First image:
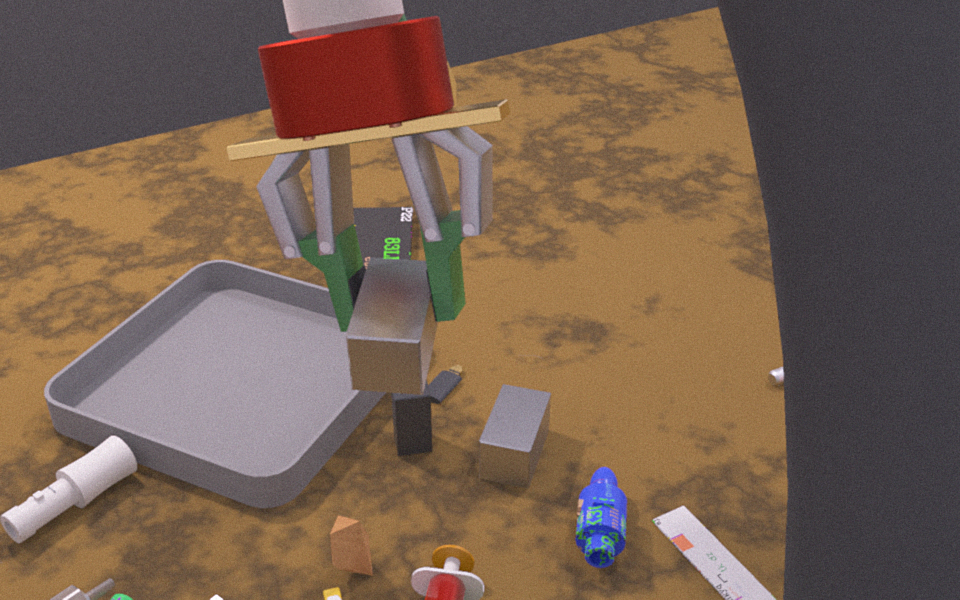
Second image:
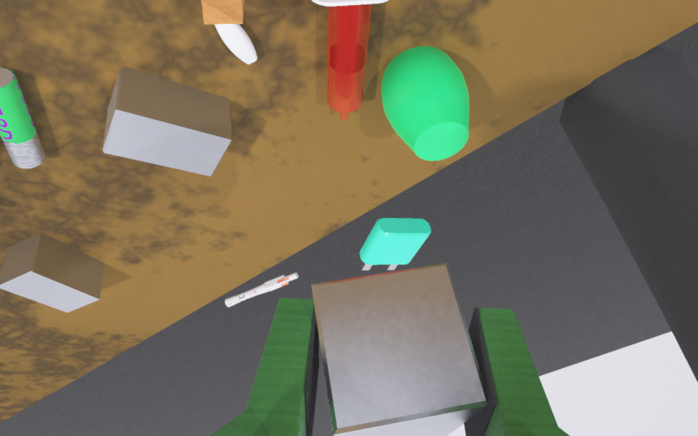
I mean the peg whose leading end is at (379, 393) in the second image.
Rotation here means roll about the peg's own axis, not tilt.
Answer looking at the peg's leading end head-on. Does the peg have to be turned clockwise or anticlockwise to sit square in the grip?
anticlockwise
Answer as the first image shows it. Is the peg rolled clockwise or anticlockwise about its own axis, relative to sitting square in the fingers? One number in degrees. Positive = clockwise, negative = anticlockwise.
+13
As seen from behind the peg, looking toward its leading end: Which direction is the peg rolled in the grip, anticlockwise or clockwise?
anticlockwise
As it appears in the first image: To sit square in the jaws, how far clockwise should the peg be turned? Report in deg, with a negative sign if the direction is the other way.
-13
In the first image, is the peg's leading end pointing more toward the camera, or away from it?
toward
